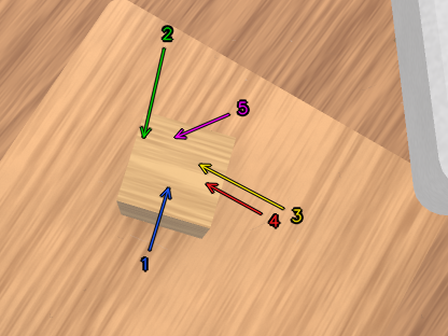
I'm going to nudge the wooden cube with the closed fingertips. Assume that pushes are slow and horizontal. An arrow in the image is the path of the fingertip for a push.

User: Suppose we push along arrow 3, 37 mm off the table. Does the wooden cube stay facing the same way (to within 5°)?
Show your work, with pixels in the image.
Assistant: The push goes from (283, 208) to (200, 165).
In the image, it goes mostly left.
The center of mass is at (174, 178).
The push's line passes above the center of mass.
Pushing left, above the center of mass, turns it counterclockwise.
Answer: No
